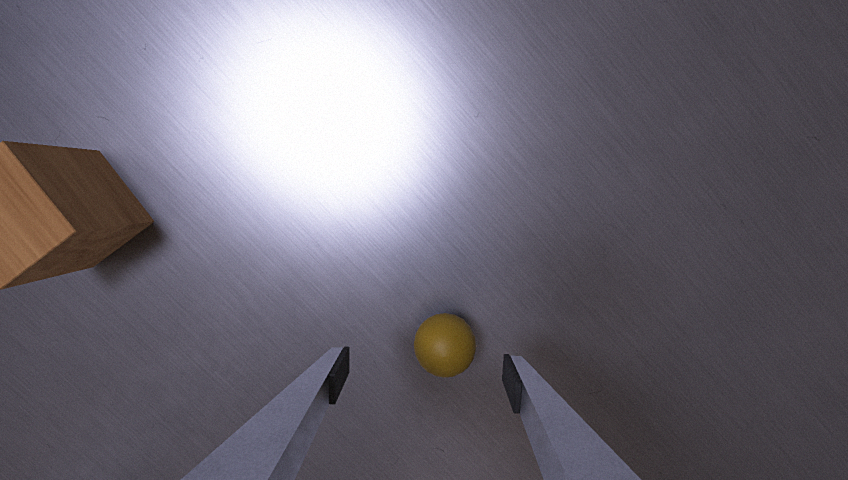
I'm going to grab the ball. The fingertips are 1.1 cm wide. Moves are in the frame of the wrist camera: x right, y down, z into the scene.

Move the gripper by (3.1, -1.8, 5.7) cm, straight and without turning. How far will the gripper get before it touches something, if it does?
All the way

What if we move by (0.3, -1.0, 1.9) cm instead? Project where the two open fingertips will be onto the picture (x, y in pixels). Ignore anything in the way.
(364, 323) and (500, 329)

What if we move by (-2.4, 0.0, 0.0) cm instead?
(291, 359) and (444, 367)

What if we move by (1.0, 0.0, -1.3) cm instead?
(368, 371) and (536, 379)
